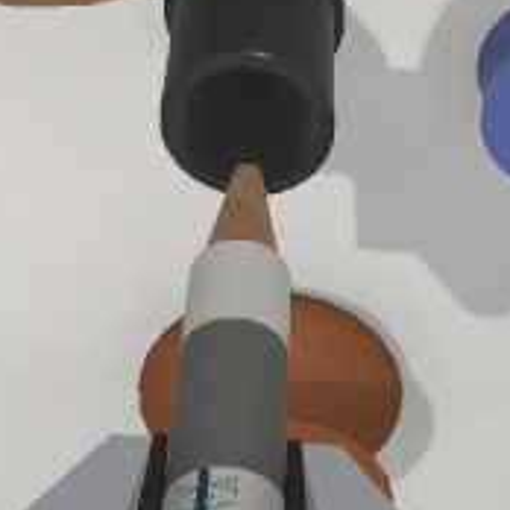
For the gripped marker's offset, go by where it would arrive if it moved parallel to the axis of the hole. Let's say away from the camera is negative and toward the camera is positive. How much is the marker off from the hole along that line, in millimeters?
-1.4 mm

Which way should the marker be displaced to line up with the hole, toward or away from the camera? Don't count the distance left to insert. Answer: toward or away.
toward

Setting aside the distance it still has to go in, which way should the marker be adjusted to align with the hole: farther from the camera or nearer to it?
Nearer
